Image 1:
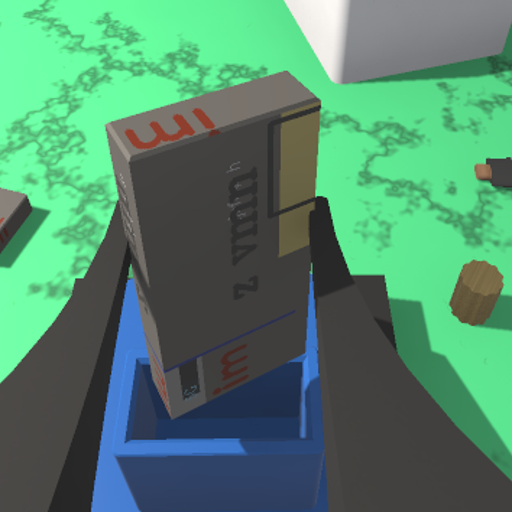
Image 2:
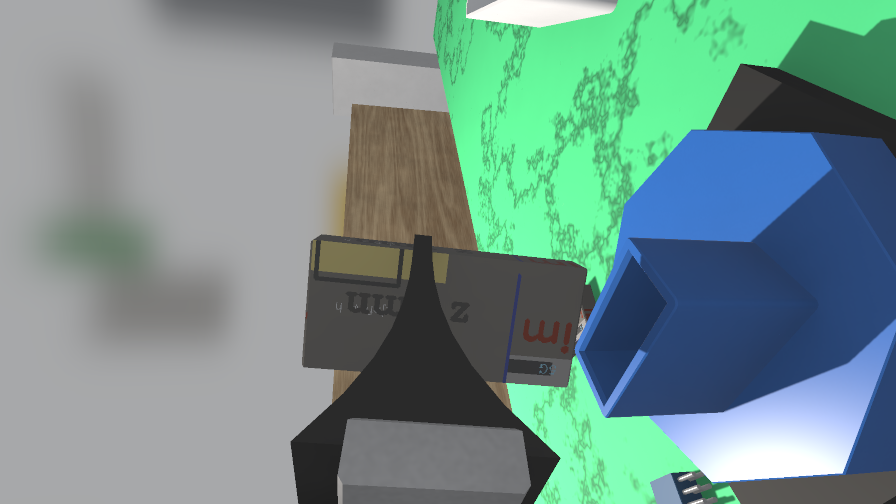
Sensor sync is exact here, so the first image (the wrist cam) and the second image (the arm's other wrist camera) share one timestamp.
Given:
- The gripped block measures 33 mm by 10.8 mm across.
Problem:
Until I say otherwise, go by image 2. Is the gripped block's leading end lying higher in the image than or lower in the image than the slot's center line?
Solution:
Higher

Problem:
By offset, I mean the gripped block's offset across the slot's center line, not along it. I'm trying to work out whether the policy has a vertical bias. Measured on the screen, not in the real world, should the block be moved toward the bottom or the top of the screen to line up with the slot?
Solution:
Bottom

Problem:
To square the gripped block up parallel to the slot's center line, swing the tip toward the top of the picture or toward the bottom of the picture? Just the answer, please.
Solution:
Up

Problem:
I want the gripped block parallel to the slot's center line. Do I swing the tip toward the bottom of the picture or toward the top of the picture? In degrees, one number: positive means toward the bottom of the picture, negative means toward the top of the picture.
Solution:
-5.2
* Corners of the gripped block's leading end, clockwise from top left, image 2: (574, 263), (587, 270), (568, 384), (556, 369)

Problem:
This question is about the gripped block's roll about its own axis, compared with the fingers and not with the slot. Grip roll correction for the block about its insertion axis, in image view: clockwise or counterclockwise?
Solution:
clockwise

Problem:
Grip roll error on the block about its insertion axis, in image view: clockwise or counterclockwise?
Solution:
counterclockwise
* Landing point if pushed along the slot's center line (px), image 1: (233, 396)
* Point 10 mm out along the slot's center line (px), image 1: (218, 378)

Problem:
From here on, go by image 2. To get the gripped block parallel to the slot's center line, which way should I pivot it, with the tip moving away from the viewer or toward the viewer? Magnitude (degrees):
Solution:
Away, 4.4°

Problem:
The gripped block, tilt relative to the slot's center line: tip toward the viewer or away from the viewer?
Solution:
Toward

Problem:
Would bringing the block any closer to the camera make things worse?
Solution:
Yes

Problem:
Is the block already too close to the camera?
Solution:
Yes
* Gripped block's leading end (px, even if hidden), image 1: (230, 367)
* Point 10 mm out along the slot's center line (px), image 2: (583, 331)
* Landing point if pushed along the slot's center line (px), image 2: (619, 322)
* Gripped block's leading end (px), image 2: (571, 323)

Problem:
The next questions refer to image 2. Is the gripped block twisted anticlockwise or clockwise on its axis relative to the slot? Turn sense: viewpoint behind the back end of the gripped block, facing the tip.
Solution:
Anticlockwise

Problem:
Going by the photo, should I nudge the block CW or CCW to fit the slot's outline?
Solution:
Nudge it 28.7° CW.
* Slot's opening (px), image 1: (220, 397)
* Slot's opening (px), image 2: (615, 330)
